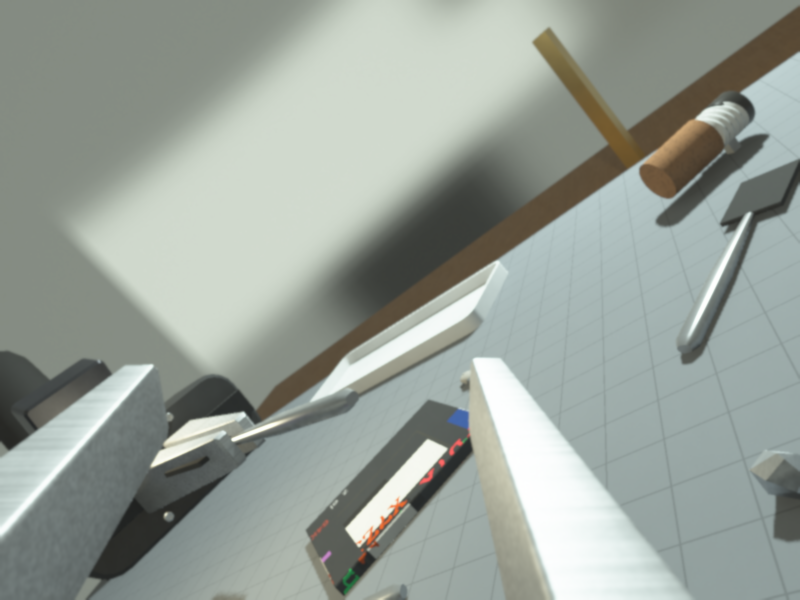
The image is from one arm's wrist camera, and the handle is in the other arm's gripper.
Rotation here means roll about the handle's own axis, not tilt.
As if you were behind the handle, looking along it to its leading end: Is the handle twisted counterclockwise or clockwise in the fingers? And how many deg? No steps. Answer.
Counterclockwise, 4°
